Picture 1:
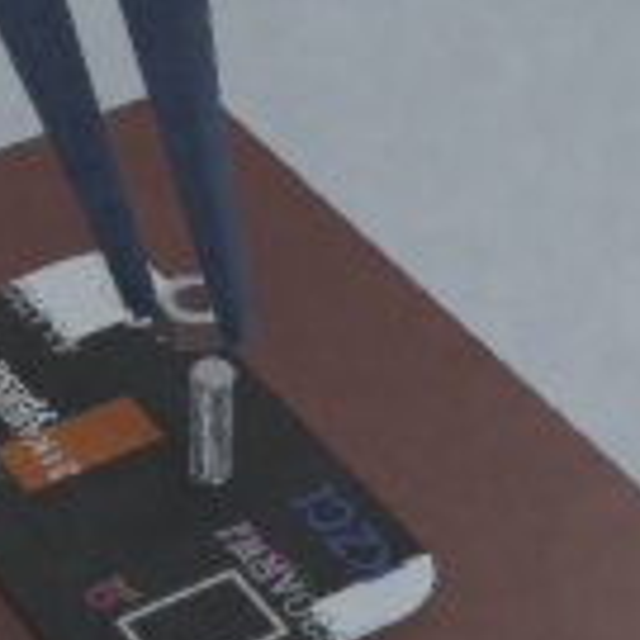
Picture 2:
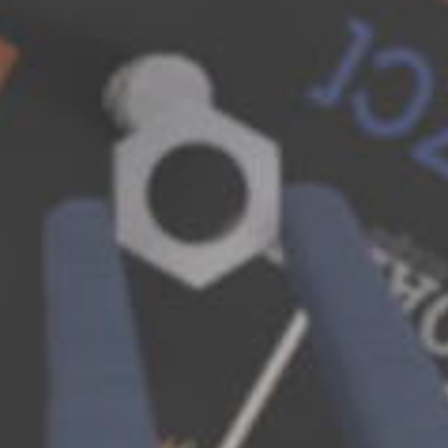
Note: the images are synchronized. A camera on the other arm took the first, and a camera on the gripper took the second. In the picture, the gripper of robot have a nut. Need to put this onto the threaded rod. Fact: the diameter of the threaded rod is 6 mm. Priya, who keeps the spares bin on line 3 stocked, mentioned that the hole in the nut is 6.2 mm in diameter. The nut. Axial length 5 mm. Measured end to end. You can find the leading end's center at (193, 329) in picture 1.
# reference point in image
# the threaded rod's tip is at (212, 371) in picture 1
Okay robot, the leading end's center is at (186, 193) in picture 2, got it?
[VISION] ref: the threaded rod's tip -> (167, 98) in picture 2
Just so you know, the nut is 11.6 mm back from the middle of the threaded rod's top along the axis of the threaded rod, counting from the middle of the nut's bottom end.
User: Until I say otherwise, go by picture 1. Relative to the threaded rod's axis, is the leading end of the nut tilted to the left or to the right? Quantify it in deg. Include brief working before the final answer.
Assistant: Leading end at (193, 329)
10 mm back along its center line: (198, 268)
If it were straight, that would be at (194, 270)
The difference has a component of 3.8 px to the right
At about 7.71 px/mm, that's 3.8 / 7.71 = 0.5 mm
Its tail end leans asin(0.5 / 10) = 3° that way, so its leading end points to the left
So: Left, 3°

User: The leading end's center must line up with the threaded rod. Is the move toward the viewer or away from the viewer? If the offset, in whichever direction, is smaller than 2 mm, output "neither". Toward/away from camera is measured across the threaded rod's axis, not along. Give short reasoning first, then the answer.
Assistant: Leading end at (193, 329), threaded rod at (212, 371)
Gap along the axis ≈ 11.6 mm
Pushed straight on, it lands at (192, 395)
Its miss has a component of 24.8 px toward the viewer
Scale that way ≈ 4.79 px/mm
Offset = 24.8 / 4.79 = 5.2 mm
So: Away

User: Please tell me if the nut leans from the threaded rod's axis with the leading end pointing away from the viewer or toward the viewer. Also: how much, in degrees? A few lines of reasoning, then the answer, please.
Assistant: If it were straight, the nut would be seen about 50° from end-on
It's seen about 52° from end-on
Its tail end leans 52 - 50 = 2° away from the viewer, so its leading end points toward the viewer
So: Toward, 2°
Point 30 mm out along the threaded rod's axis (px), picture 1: (216, 193)
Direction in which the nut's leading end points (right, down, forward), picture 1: [-0.01, 0.70, 0.71]
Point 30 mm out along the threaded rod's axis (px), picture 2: (219, 100)
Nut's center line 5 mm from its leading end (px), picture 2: (197, 193)
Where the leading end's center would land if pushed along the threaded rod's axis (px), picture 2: (169, 185)
